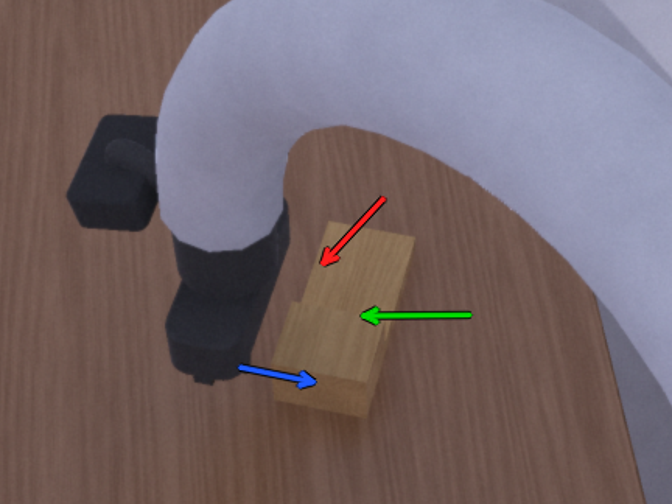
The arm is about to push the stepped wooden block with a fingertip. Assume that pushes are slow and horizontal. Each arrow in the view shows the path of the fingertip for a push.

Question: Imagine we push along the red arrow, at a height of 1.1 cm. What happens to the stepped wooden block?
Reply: It slides, and turns counterclockwise by about 10° (seen from above).
